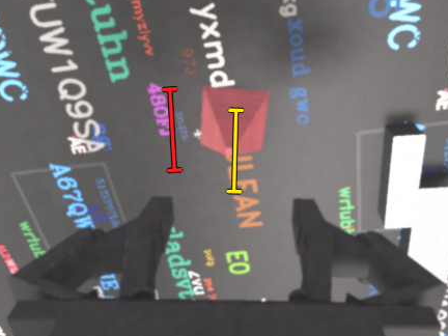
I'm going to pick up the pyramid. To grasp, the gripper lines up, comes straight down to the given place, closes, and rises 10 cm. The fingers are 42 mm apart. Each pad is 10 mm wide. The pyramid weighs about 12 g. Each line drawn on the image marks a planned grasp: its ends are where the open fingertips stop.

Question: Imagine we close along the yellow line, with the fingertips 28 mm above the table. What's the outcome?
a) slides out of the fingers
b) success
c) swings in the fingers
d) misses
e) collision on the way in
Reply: b
